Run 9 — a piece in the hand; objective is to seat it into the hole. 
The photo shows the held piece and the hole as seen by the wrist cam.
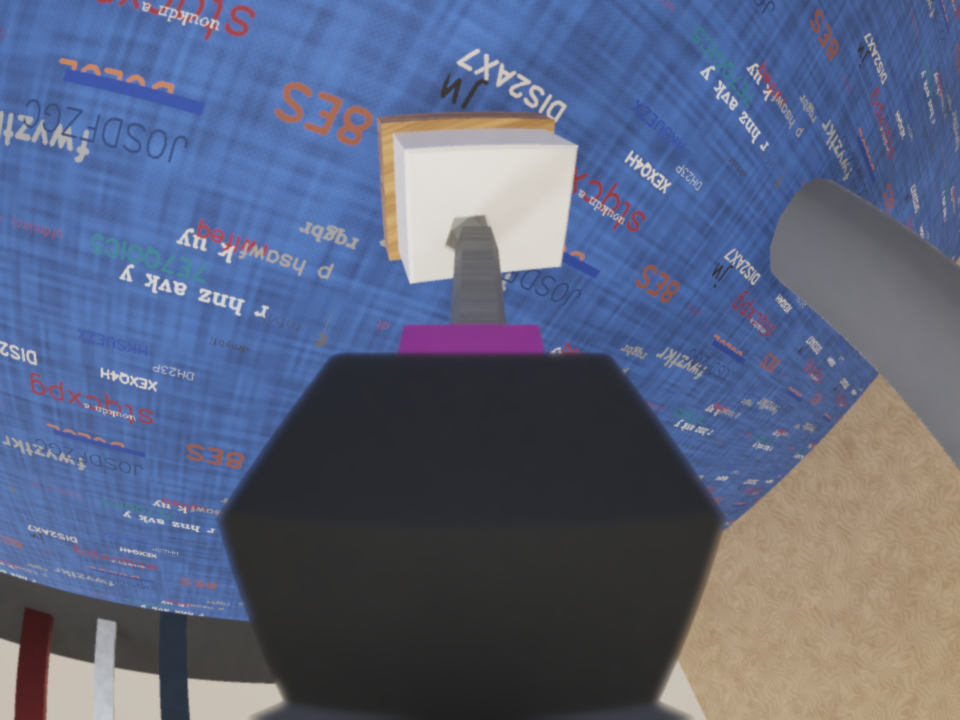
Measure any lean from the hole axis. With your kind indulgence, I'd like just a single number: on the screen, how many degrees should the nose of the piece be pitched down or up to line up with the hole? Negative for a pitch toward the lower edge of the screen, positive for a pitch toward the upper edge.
-2°
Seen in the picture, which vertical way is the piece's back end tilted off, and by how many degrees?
Down, 2°
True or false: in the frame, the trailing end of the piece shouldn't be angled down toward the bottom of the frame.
True
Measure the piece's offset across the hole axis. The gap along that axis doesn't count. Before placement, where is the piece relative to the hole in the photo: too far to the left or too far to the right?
It's too far to the right.
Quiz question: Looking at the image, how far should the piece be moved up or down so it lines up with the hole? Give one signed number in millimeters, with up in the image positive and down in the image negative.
+1 mm
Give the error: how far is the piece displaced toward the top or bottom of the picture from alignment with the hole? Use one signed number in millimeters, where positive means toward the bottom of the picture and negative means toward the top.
+1 mm
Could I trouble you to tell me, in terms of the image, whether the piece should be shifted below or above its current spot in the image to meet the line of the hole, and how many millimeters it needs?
Above, 1 mm
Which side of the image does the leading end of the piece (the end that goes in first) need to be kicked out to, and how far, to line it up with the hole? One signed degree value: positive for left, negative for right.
16°
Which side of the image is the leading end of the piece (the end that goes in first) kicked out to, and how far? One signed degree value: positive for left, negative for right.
-16°
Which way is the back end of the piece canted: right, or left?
It's canted left.
